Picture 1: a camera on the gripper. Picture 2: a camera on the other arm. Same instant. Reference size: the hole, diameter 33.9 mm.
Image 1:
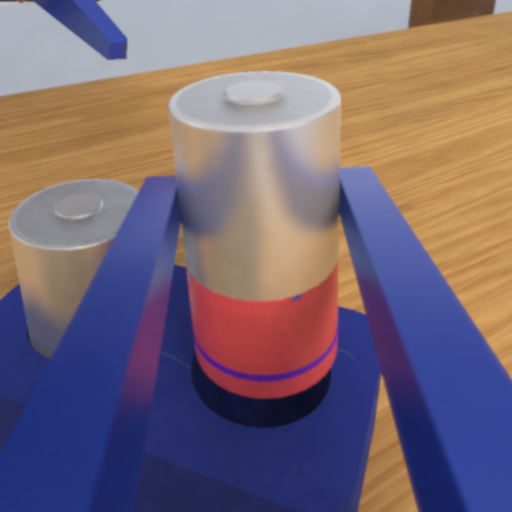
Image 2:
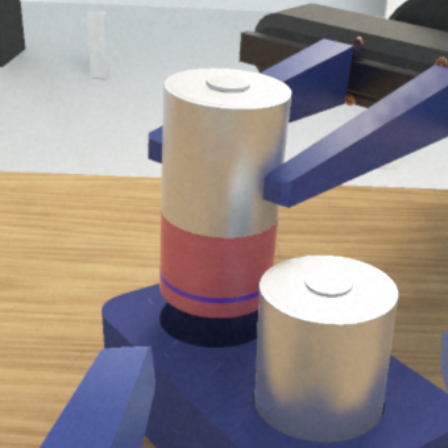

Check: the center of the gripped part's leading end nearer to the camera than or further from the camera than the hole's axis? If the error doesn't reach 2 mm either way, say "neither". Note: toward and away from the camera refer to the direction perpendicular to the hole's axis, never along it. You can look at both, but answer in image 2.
neither

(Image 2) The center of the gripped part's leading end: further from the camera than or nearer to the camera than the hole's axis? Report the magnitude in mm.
Further, 1.5 mm

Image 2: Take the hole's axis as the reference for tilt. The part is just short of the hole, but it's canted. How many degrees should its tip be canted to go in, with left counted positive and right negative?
-3°

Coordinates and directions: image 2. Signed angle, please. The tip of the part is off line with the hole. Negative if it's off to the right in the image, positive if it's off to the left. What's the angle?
3°

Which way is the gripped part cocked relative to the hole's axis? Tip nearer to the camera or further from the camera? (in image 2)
Further
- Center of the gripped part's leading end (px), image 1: (265, 341)
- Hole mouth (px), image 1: (260, 366)
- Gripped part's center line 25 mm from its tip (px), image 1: (261, 252)
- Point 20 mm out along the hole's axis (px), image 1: (262, 300)
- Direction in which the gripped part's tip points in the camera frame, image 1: [0.06, 0.92, 0.39]
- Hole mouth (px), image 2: (216, 316)
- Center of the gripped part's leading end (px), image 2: (215, 288)
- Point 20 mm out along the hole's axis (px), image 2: (216, 257)
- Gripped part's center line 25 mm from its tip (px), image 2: (220, 212)
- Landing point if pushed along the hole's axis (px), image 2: (215, 313)
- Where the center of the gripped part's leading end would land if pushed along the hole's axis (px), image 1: (265, 369)

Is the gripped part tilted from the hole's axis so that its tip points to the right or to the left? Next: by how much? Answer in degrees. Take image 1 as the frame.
Right, 3°

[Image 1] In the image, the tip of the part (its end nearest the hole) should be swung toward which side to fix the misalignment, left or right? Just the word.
left

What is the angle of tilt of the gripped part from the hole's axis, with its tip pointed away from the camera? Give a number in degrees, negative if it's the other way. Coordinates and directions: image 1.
0
